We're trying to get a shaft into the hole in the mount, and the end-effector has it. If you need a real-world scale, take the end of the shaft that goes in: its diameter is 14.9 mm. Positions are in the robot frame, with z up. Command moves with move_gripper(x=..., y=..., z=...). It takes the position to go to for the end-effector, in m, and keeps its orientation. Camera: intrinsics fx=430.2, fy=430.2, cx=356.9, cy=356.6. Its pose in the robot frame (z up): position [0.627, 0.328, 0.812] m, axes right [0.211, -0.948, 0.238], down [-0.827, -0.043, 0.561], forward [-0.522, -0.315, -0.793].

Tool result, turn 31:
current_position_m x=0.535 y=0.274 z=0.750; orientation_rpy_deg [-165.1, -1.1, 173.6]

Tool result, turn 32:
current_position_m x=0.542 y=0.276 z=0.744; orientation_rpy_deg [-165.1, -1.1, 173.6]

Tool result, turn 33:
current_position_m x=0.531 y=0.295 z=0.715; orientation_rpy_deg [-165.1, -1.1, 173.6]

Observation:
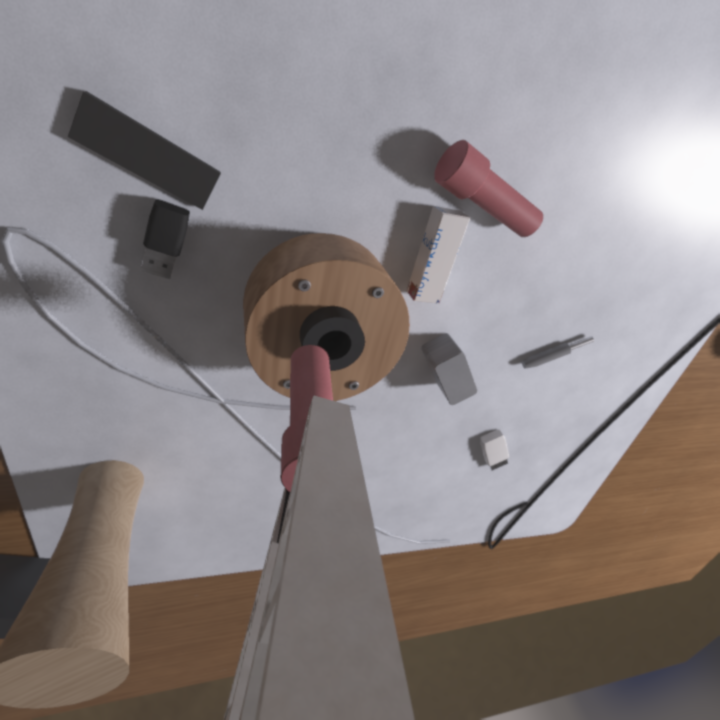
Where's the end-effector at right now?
x=0.531 y=0.295 z=0.715
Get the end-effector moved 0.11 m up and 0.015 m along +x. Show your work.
Now at x=0.531 y=0.295 z=0.715
Move by x=0.015 y=0.000 z=0.110
x: 0.531 + 0.015 = 0.546
y: 0.295 + 0.000 = 0.295
z: 0.715 + 0.110 = 0.825
Answer: move_gripper(x=0.546, y=0.295, z=0.825)
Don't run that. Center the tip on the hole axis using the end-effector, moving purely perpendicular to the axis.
move_gripper(x=0.529, y=0.282, z=0.715)
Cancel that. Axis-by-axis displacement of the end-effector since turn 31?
x=-0.004 y=0.021 z=-0.035
